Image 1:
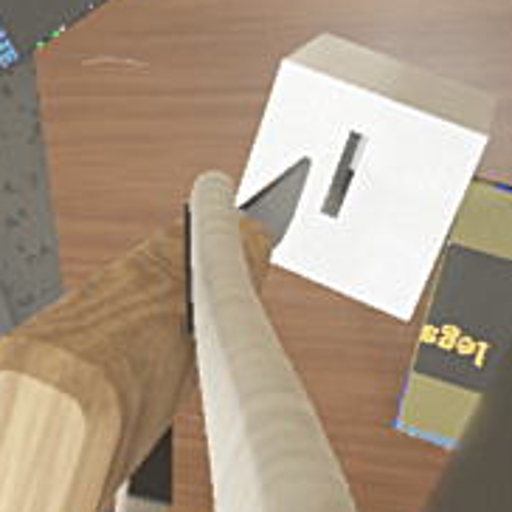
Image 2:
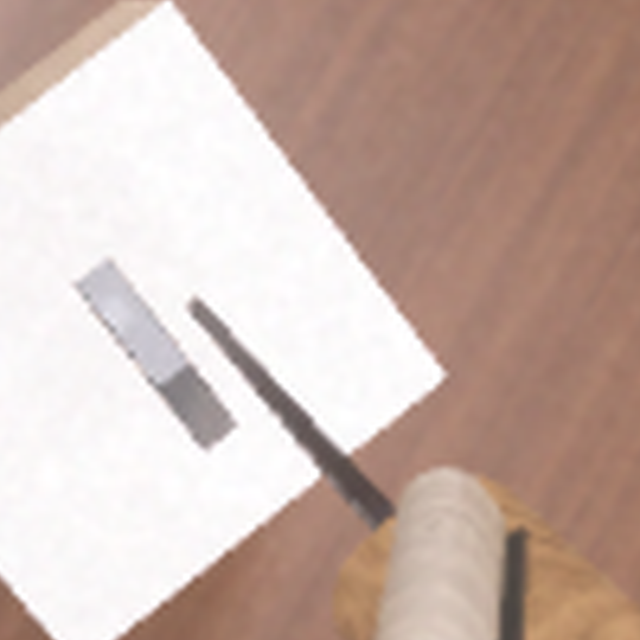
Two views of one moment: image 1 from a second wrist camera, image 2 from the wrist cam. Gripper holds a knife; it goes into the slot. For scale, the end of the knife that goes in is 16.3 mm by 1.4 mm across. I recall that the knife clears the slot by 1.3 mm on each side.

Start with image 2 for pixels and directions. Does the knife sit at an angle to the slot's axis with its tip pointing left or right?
left
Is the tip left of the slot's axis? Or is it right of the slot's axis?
right
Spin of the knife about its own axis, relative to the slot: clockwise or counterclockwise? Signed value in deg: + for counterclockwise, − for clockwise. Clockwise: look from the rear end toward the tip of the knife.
2
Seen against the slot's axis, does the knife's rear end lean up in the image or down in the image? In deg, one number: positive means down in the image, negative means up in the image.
6
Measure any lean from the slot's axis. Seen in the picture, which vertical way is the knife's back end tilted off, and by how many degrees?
Down, 6°
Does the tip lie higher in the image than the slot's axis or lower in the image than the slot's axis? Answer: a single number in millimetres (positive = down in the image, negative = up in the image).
-3
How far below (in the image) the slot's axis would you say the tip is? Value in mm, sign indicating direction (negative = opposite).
-3
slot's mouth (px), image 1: (343, 175)
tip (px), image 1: (301, 190)
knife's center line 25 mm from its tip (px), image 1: (272, 218)
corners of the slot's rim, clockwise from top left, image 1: (350, 128), (369, 136), (337, 220), (318, 212)
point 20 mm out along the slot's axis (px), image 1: (322, 206)
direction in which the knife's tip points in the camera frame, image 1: [0.31, -0.15, 0.94]
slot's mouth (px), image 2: (157, 355)
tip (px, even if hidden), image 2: (230, 352)
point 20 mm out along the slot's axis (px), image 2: (188, 397)
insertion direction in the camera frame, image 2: [-0.31, -0.19, 0.93]
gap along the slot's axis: 17 mm
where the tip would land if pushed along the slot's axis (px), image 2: (200, 321)
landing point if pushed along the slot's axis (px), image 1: (321, 166)
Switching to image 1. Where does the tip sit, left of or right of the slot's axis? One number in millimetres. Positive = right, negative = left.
-5
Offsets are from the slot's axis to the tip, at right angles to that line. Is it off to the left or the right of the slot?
left
